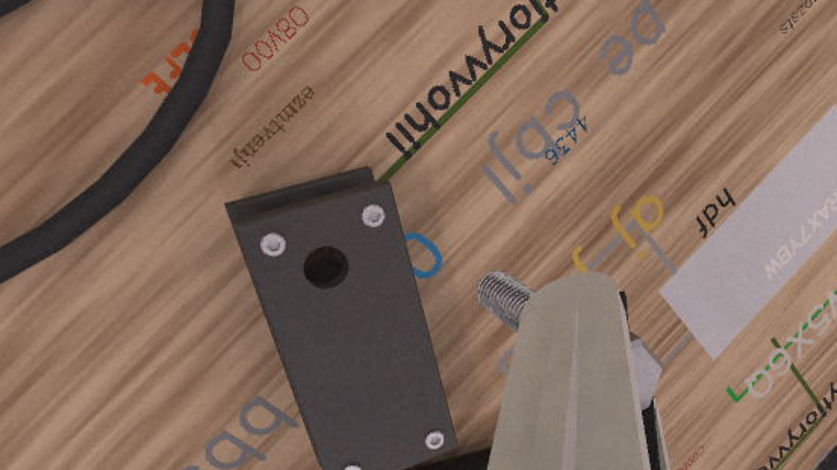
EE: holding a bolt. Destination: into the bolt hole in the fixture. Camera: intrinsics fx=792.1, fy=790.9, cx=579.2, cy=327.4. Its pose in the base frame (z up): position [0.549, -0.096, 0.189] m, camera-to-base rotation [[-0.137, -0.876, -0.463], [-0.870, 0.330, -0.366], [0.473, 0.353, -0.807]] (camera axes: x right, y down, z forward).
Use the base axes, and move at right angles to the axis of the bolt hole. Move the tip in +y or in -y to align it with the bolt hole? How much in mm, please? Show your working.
Move right ≈ -25.2 mm, along [-0.16, -0.99, 0.00]
Move down in the image ≈ 0.6 mm, along [-0.99, 0.16, 0.00]
y: -25.2 × -0.99 + 0.6 × 0.16 = 25.0 mm
Final answer: 25.0 mm +y
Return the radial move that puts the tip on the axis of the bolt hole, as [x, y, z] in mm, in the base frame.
[3.3, 25.0, 0.0]
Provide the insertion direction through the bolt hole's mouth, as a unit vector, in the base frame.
[0.00, 0.00, -1.00]
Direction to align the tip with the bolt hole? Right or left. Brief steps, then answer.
Tip at (494, 289), bolt hole at (326, 267)
Gap along the axis ≈ 29.7 mm
Pushed straight in, it lands at (442, 247)
Its miss has a component of 117.7 px right
Scale that way ≈ 4.67 px/mm
Offset = 117.7 / 4.67 = 25.2 mm
Final answer: left
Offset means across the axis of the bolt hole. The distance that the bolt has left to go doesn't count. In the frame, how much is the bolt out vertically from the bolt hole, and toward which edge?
0.6 mm, toward the top edge
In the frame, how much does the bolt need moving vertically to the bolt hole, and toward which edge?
0.6 mm, toward the bottom edge
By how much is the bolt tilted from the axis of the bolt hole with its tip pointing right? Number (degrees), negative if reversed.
-3
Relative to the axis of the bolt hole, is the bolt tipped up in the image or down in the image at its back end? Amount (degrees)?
1 deg down
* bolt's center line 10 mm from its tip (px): (518, 306)
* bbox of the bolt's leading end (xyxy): [476, 270, 512, 308]
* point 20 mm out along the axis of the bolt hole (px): (349, 298)
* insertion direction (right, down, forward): [-0.47, -0.35, 0.81]
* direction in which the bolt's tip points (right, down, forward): [-0.52, -0.35, 0.78]
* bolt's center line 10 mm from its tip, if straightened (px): (516, 306)
